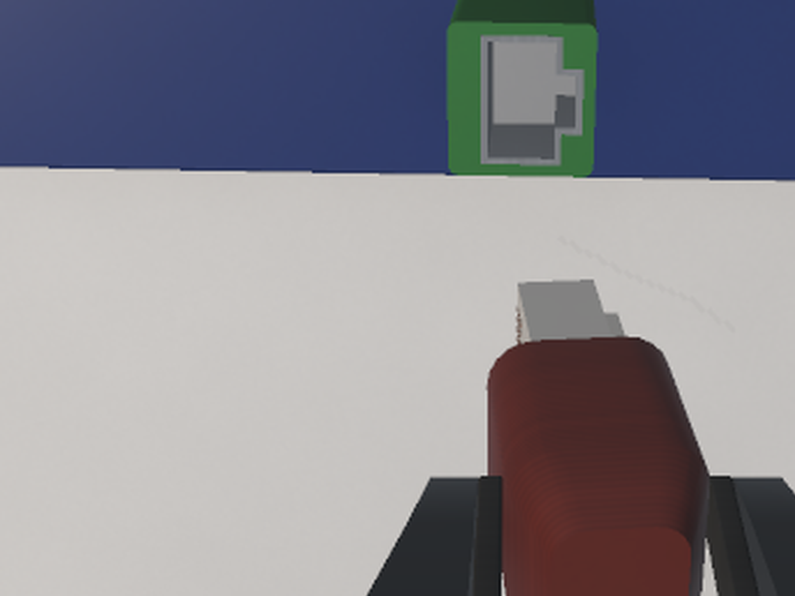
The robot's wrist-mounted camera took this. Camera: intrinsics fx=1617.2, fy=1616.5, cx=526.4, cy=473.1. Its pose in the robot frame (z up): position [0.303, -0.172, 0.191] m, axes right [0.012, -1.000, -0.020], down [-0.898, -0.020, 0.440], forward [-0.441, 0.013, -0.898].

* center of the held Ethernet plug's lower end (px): (554,339)
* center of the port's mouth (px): (521,101)
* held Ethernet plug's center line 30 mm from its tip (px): (603,533)
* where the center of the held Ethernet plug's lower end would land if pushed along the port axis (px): (555,219)
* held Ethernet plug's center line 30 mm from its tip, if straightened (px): (551,493)
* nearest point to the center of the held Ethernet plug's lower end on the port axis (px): (511,198)

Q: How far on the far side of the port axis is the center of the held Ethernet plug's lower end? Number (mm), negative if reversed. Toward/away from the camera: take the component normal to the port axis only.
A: 13

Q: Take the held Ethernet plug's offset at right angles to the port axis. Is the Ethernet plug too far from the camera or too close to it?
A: Too far from the camera, by 13 mm.

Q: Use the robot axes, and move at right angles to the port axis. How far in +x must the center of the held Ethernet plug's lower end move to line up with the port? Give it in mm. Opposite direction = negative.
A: 13

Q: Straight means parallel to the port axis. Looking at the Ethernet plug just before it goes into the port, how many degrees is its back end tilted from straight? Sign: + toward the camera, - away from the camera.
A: -6°

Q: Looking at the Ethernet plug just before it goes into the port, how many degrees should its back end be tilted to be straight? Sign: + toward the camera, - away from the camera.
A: +6°

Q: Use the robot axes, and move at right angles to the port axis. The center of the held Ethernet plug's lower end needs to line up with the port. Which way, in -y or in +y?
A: +y

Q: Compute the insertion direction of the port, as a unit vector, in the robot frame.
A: [0.00, 0.00, -1.00]

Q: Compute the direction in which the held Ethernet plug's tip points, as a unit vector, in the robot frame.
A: [0.11, 0.13, -0.99]

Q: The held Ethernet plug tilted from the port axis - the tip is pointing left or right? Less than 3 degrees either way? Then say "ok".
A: left

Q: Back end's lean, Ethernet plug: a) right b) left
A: a

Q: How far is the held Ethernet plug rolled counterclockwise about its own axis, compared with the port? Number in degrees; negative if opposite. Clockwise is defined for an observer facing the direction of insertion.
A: 1

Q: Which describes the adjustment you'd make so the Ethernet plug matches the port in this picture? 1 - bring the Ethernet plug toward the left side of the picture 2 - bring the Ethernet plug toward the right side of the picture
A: 1

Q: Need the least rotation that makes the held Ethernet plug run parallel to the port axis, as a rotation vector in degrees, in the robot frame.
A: [-7, 7, 0]
